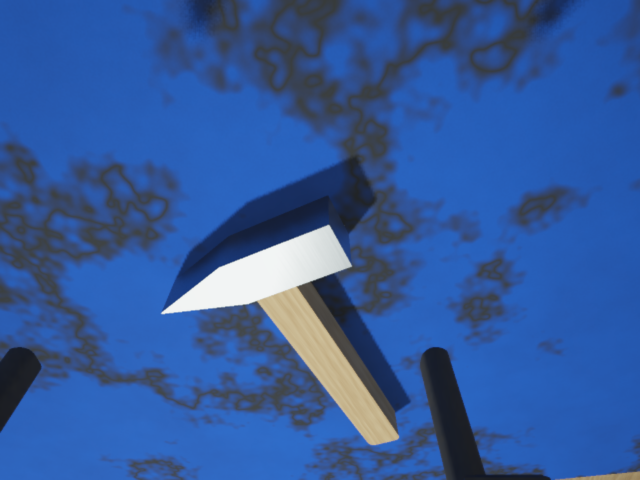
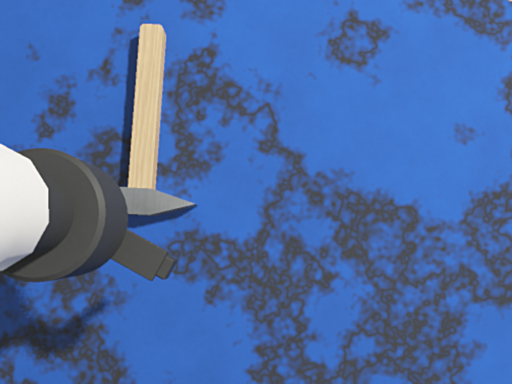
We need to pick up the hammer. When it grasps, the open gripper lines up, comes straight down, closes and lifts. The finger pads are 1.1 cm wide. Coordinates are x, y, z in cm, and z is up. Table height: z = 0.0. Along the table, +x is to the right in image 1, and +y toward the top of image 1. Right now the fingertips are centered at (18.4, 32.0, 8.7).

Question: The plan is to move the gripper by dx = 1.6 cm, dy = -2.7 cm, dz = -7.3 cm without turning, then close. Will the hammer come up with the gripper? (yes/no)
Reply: yes

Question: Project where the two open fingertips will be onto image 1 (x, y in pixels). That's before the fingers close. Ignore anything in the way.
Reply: (183, 265) and (414, 265)
